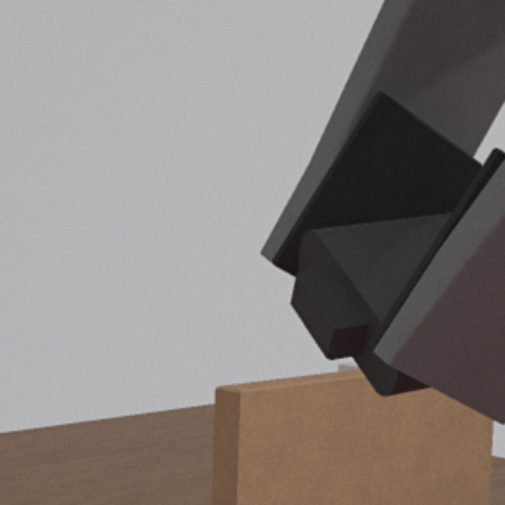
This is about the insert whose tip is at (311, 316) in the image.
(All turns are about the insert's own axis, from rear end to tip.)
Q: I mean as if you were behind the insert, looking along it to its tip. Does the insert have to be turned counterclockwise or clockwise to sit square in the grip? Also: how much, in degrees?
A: Clockwise, 17°
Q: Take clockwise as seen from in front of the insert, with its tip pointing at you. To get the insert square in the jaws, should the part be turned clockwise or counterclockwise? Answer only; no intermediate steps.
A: Counterclockwise
